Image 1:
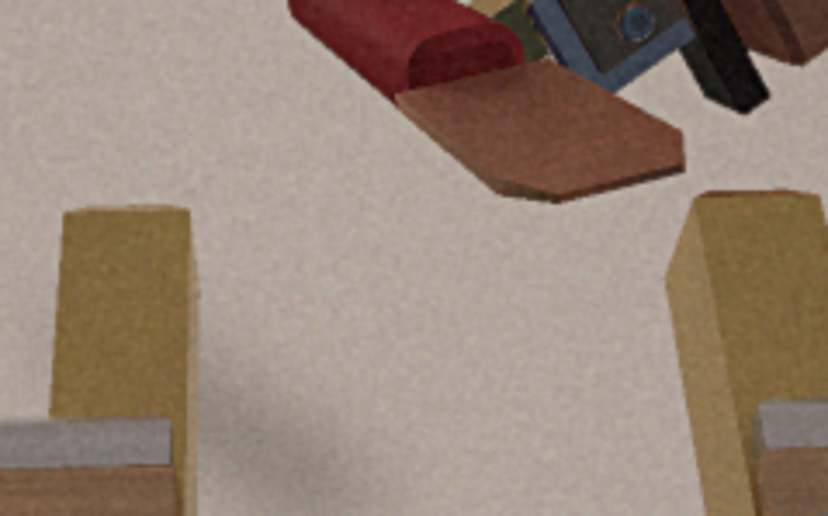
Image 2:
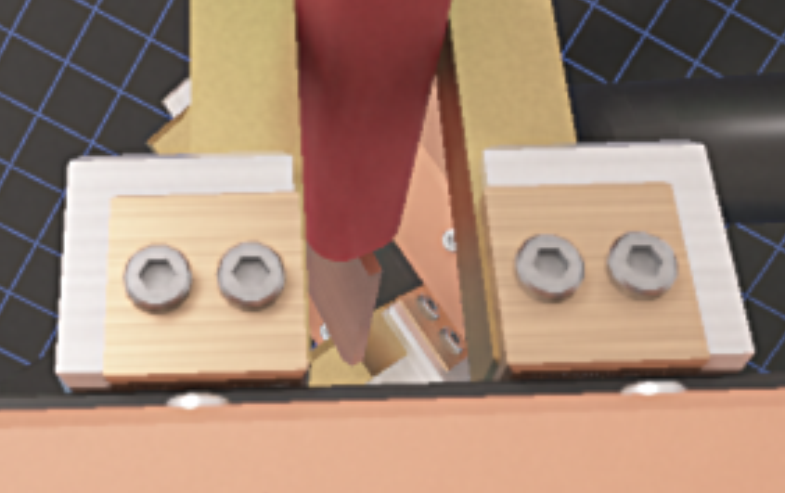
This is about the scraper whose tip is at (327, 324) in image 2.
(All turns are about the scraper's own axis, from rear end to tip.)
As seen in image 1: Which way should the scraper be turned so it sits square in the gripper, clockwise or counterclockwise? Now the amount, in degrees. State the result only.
Counterclockwise, 23 deg

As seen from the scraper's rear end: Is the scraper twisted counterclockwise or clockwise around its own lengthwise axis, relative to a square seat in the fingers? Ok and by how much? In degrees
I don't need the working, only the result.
Counterclockwise, 23 deg
